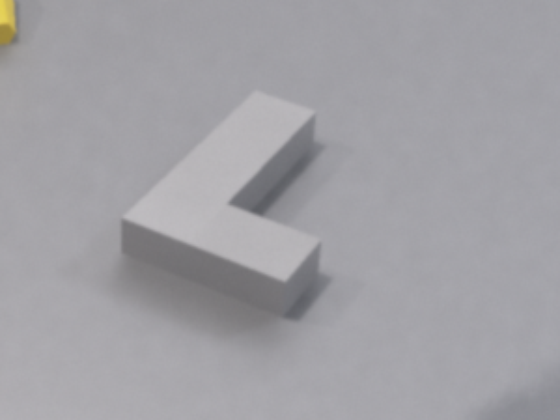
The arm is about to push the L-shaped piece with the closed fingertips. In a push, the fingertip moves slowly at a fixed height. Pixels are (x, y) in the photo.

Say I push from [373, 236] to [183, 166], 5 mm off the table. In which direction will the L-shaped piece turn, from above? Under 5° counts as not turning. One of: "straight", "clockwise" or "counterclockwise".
counterclockwise

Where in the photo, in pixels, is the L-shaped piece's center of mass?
[231, 200]

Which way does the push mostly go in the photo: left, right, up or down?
left
